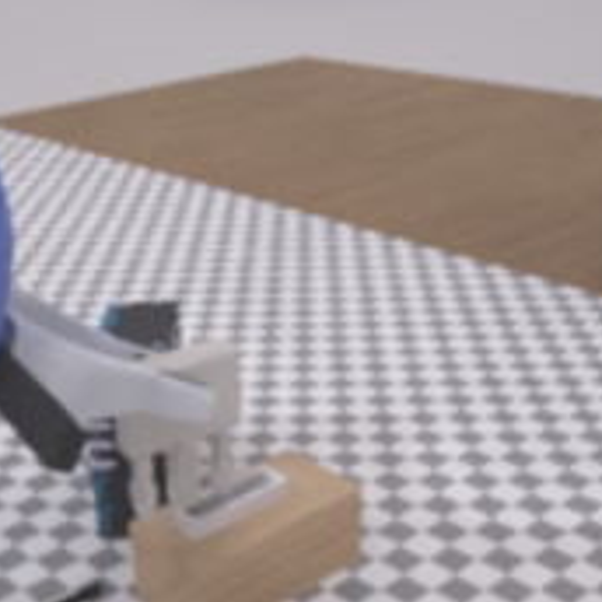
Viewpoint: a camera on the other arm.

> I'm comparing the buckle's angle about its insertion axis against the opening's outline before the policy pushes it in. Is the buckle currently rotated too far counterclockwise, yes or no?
No.

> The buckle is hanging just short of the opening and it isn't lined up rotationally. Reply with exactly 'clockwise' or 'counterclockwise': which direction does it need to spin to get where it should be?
counterclockwise

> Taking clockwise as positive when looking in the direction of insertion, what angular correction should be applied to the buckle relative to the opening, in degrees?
-8°

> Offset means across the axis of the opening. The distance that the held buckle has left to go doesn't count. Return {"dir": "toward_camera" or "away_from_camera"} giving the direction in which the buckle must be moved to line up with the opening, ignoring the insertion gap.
{"dir": "away_from_camera"}

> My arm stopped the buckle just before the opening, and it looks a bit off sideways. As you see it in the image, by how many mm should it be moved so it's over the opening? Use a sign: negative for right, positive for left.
-13 mm

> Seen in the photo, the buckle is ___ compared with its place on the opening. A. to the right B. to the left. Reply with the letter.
B

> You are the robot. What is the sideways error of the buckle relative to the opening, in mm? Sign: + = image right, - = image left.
-13 mm
